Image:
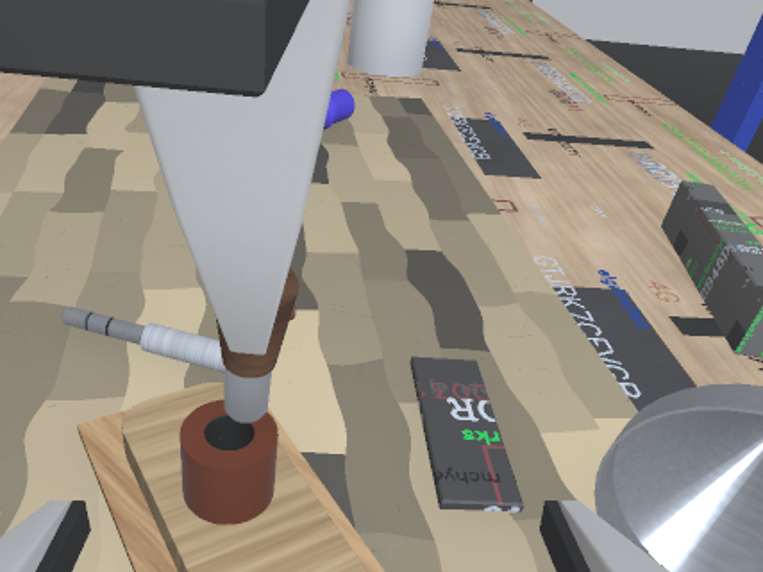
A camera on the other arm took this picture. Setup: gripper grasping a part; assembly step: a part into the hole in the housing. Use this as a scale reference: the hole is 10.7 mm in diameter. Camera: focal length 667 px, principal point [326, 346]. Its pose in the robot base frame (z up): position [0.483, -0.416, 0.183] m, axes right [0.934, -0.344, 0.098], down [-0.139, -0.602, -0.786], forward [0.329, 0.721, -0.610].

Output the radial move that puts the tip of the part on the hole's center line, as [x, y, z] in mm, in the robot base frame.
[-5.3, -5.9, 0.0]
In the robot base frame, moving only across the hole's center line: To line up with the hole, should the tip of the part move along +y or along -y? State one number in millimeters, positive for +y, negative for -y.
-5.9
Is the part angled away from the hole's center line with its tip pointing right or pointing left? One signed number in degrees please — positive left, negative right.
2
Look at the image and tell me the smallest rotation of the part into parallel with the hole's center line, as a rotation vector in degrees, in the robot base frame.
[-7, 0, 0]
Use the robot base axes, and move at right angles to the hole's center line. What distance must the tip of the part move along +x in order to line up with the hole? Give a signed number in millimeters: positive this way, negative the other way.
-5.3
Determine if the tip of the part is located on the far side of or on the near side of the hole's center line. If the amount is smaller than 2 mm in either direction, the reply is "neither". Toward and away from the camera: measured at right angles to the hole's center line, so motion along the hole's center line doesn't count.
Far side
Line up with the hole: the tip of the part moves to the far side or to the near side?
Near side
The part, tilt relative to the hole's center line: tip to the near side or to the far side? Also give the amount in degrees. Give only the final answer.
Far side, 7°
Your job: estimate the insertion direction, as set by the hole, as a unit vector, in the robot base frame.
[0.00, 0.00, -1.00]
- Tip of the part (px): [245, 408]
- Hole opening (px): [229, 432]
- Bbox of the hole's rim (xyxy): [205, 415, 253, 449]
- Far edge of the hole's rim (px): [230, 415]
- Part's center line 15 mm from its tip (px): [249, 363]
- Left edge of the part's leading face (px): [226, 407]
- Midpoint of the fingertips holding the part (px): [258, 316]
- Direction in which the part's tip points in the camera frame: [-0.13, 0.71, 0.69]
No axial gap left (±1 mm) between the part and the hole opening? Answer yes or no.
Yes
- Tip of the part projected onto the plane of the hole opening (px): [245, 410]
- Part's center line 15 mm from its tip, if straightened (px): [247, 357]
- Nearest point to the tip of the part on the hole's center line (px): [229, 430]
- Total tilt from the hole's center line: 7°
